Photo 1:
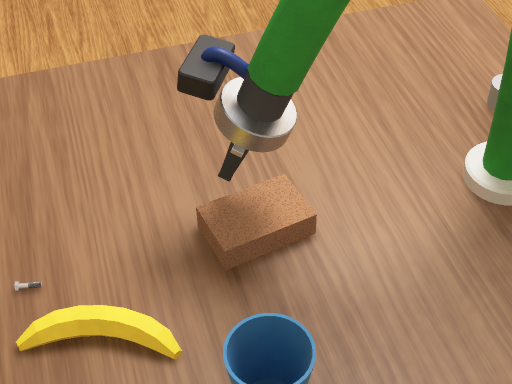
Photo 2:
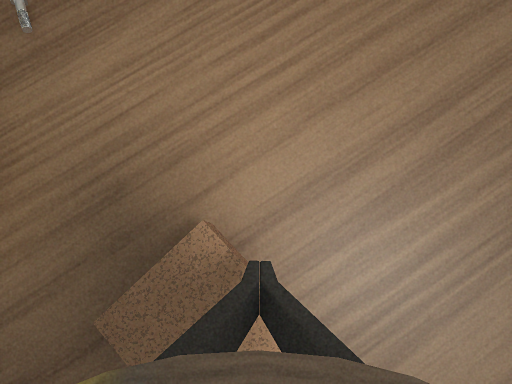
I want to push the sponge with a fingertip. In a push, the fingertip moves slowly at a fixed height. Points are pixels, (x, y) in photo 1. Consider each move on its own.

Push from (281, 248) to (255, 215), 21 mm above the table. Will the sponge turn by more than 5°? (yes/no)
no

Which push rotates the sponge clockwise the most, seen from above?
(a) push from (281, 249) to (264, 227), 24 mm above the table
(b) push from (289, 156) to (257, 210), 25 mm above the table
(b)

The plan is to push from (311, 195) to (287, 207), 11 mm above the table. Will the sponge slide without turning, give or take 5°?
Yes

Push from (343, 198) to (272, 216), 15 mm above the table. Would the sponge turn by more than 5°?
No
